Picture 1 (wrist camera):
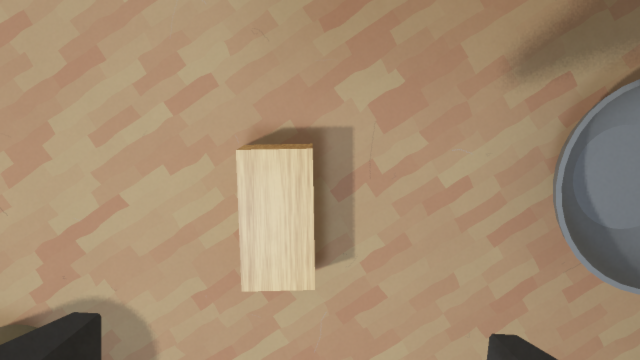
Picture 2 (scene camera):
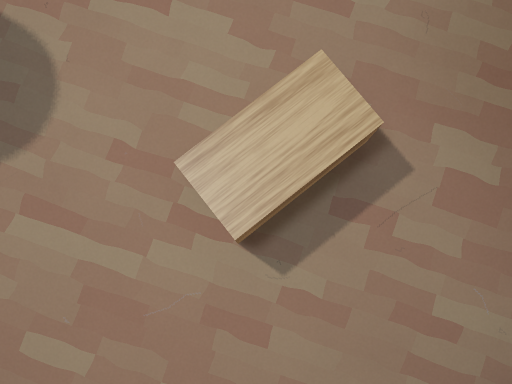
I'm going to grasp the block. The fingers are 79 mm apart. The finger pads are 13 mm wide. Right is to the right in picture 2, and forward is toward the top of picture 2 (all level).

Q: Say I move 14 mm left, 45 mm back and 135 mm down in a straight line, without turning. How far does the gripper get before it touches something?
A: All the way
